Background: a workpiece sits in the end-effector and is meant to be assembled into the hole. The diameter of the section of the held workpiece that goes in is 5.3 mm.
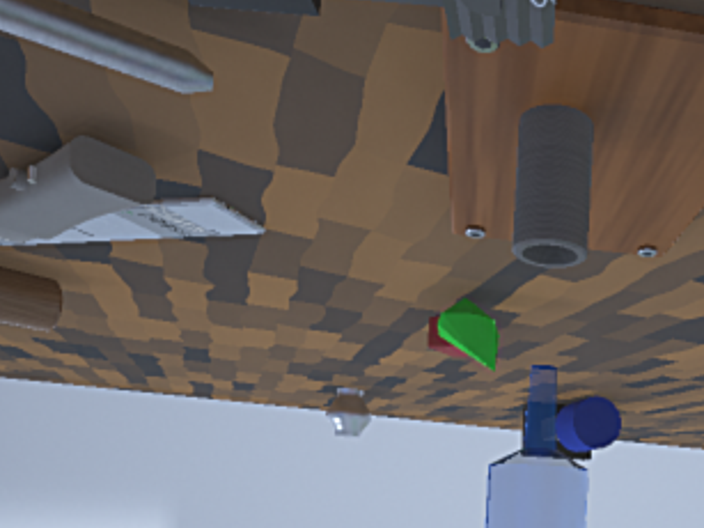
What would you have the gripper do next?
It's lined up and straight, so guide it straight in.
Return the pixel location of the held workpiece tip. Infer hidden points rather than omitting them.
(544, 367)
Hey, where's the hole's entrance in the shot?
(549, 255)
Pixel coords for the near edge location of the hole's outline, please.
(550, 245)
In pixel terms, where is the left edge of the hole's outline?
(521, 253)
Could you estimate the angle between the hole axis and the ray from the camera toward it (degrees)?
70
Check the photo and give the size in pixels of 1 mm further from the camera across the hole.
2.2
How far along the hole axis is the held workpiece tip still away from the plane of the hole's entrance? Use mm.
18.2 mm
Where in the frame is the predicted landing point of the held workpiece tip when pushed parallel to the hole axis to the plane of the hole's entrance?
(549, 255)
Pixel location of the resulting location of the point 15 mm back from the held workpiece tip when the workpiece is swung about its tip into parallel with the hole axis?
(539, 460)
